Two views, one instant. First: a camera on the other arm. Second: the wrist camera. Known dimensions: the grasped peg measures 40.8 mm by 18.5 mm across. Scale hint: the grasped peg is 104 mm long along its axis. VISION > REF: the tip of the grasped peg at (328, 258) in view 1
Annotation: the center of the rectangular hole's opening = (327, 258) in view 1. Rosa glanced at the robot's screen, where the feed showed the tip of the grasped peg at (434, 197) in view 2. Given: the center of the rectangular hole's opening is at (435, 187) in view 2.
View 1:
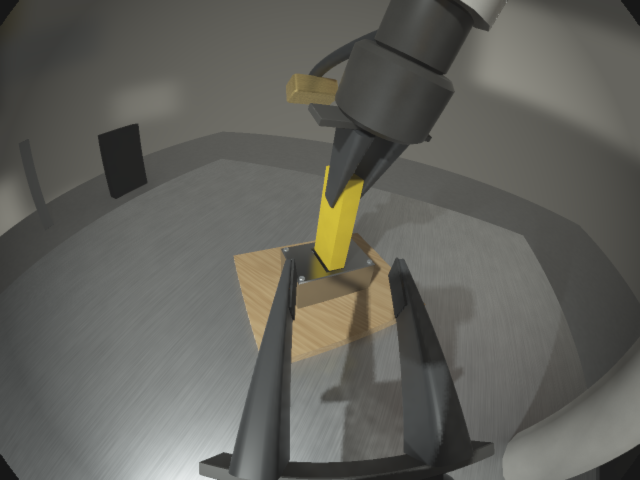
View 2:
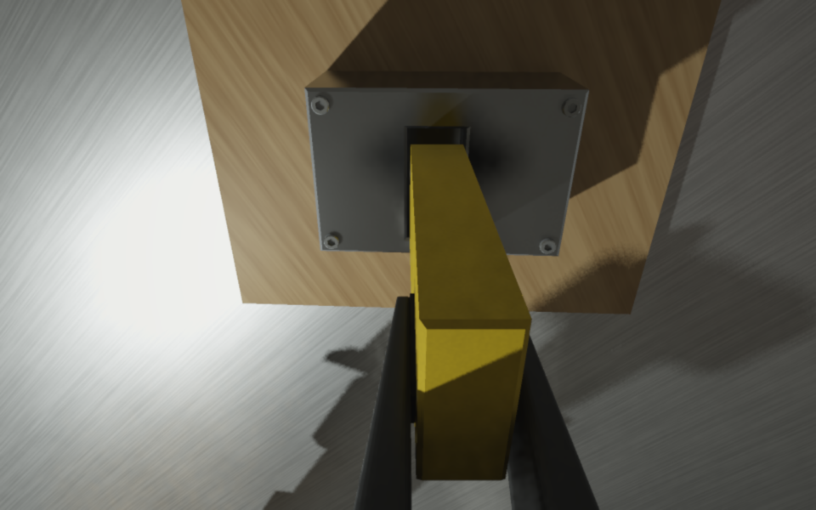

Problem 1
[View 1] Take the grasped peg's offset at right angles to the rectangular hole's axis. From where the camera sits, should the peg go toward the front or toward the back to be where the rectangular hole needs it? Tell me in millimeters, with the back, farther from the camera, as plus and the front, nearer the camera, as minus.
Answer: +3.0 mm
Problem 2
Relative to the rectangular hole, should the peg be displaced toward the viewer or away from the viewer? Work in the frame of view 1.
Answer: Away from the viewer
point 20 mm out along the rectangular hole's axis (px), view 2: (435, 208)
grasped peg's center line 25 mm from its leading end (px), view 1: (331, 241)
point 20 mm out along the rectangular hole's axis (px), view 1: (328, 244)
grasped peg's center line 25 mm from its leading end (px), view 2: (439, 226)
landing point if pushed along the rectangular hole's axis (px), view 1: (328, 259)
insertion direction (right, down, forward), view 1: [-0.08, 0.82, 0.56]
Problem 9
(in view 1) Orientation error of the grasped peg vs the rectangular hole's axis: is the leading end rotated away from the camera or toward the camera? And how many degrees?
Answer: toward, 1°
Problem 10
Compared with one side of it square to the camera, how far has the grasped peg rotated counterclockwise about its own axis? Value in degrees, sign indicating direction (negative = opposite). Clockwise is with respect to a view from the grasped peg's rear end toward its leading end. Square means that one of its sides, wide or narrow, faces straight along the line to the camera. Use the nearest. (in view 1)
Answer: +32
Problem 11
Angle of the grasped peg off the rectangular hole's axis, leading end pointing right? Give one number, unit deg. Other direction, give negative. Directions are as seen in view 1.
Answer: -2
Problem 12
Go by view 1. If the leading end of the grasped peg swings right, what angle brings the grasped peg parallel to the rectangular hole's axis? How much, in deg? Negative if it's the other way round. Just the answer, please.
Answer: +2
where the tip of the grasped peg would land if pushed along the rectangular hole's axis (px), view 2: (434, 195)
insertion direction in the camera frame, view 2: [0.05, -0.49, 0.87]
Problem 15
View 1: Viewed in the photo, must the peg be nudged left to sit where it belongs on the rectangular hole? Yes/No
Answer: Yes
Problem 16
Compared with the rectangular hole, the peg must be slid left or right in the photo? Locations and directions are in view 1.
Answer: Left
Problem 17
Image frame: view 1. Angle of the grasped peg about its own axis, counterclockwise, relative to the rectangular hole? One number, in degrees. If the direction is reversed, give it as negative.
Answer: 0
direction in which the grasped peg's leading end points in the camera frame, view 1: [-0.13, 0.83, 0.55]
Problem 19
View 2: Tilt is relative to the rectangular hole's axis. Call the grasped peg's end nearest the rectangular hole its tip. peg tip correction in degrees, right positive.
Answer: 3
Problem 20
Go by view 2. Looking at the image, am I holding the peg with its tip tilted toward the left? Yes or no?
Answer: Yes
